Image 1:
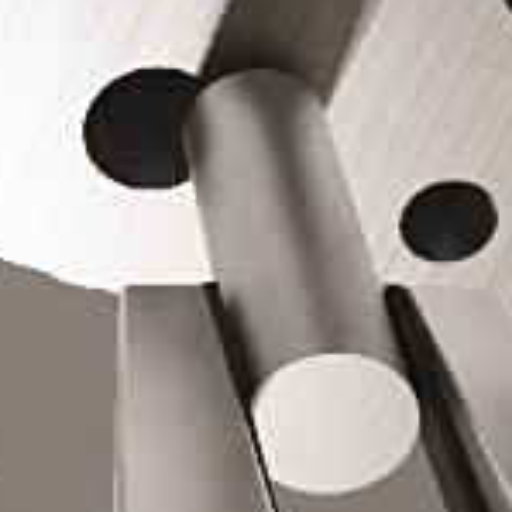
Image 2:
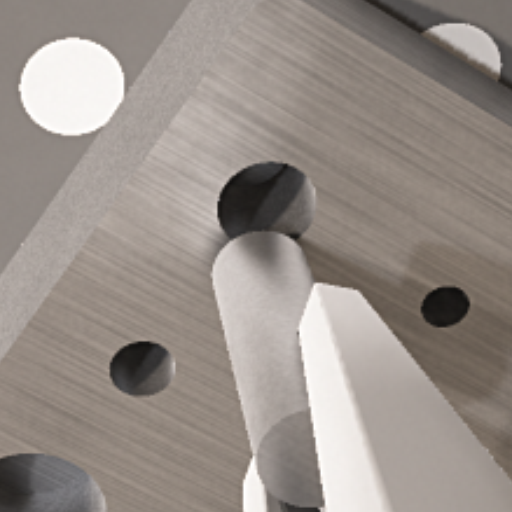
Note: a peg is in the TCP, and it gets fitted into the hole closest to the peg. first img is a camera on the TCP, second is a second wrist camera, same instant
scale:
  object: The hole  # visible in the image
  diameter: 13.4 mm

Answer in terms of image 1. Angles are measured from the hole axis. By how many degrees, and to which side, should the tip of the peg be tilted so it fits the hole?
2° to the left

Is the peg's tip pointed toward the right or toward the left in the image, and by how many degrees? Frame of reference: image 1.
Toward the right, 2°

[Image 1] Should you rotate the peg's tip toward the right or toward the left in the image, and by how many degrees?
Toward the left, 2°

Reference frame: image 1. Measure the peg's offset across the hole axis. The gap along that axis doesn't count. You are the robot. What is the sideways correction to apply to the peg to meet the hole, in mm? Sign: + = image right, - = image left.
-9 mm

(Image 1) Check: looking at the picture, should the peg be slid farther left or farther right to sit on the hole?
Farther left

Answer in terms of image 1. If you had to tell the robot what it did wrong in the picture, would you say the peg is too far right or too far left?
I'd say it's too far right.
